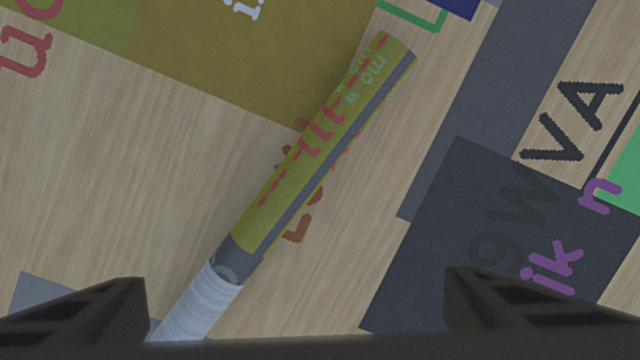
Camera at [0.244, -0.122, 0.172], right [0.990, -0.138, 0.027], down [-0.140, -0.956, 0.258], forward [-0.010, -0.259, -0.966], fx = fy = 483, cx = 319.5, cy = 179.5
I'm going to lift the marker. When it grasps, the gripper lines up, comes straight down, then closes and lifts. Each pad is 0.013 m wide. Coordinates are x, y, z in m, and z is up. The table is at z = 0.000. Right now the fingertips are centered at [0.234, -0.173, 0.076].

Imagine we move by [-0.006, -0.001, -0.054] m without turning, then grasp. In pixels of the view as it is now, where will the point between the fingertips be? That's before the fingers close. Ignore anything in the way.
[282, 221]

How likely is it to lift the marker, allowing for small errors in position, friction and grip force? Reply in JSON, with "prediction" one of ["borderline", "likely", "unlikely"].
{"prediction": "unlikely"}

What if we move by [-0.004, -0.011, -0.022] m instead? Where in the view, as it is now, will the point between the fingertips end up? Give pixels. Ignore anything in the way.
[290, 295]

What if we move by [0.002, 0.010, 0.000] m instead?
[298, 256]

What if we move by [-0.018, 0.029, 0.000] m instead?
[187, 182]

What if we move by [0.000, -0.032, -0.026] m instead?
[314, 350]

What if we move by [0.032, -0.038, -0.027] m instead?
[424, 353]

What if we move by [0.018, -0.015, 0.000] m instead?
[383, 343]

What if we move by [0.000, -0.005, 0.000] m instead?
[300, 318]

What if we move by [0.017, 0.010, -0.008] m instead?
[363, 232]
